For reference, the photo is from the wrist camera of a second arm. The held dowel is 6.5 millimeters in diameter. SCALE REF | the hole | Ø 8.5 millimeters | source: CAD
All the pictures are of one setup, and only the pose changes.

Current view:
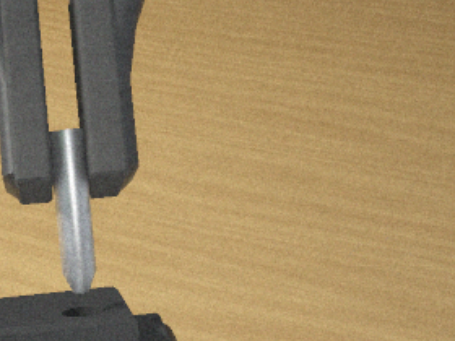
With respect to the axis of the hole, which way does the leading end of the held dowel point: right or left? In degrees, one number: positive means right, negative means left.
0
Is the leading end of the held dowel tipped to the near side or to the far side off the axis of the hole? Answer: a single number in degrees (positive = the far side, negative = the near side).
0
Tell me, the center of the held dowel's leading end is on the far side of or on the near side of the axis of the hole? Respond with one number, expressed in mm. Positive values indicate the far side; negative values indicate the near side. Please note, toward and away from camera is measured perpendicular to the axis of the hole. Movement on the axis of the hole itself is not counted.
-1.6
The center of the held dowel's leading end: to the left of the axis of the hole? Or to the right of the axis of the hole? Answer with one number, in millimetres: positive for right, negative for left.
0.0

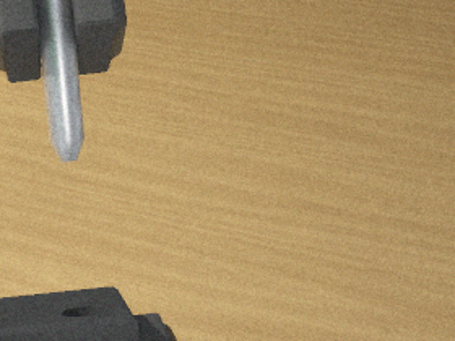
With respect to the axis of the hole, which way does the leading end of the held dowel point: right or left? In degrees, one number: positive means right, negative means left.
0
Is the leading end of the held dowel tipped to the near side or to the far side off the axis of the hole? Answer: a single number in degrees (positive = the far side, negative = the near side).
0
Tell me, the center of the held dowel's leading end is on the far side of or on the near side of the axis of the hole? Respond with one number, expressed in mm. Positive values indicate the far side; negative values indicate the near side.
-0.1
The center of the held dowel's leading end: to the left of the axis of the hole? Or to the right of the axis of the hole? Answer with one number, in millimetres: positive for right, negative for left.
0.0

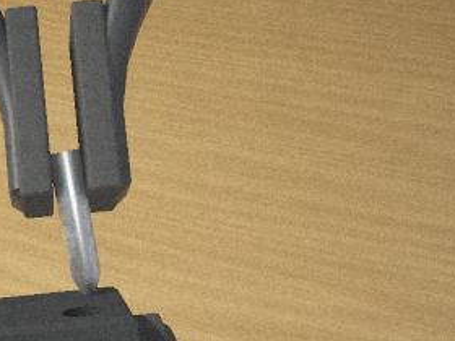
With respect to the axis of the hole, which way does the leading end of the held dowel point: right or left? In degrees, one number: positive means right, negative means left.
+5
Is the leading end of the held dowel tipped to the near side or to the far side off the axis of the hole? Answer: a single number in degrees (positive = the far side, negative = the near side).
0
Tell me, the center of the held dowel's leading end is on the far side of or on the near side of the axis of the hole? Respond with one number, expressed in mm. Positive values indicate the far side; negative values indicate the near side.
+15.3
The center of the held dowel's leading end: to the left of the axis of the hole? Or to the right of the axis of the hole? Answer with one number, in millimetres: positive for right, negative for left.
+1.5

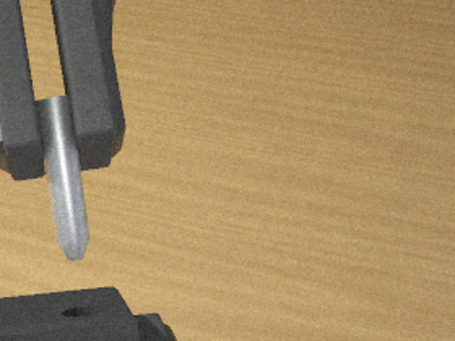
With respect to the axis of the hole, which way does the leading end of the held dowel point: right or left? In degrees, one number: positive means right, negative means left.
+3
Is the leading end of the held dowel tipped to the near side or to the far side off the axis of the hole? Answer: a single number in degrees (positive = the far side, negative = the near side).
-1
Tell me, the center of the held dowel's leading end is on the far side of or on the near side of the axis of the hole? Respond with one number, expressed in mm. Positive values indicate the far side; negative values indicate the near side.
+0.3
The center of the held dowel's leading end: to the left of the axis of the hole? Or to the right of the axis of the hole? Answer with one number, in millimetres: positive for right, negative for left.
-0.4

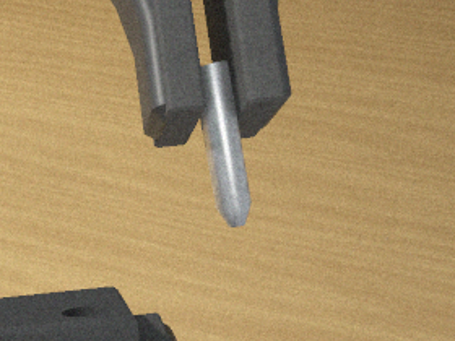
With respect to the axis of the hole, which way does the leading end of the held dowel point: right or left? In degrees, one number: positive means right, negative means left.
+6
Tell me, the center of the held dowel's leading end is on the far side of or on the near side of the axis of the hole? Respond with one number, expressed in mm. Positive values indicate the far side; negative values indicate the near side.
+6.2
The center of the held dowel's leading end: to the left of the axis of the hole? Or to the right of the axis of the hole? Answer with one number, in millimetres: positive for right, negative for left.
+29.9

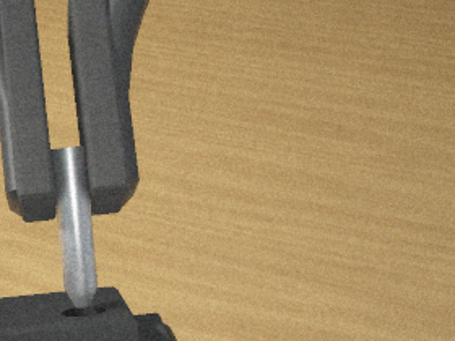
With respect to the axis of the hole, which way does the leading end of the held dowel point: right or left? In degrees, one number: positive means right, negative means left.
0
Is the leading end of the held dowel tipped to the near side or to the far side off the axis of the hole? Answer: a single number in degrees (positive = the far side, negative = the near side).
0
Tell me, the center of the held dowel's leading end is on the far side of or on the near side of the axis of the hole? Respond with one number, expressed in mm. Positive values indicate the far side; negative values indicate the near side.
0.0
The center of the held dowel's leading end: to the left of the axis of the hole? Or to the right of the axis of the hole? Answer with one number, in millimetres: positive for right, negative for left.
0.0

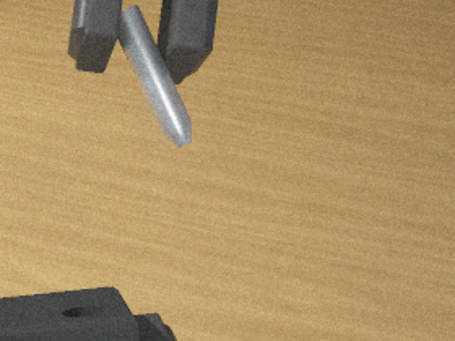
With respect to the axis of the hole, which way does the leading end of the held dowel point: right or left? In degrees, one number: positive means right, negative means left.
+20
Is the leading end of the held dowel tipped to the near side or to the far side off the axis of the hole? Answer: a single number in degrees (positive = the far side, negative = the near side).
-3
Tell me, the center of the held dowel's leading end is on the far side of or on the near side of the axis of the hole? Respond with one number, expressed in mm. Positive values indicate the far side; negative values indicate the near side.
+22.1
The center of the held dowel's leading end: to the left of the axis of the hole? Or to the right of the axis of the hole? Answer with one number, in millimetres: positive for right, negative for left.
+22.6

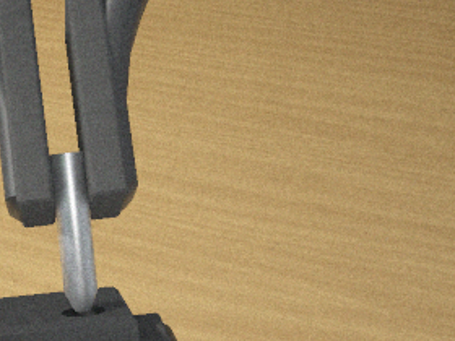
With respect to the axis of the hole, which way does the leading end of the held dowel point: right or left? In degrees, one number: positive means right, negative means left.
+1
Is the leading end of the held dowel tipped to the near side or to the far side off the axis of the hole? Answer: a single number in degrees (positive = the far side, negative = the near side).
0
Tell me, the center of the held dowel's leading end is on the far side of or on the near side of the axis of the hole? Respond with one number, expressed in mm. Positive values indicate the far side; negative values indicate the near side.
+0.3
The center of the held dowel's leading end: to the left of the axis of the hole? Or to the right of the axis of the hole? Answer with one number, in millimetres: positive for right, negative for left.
0.0
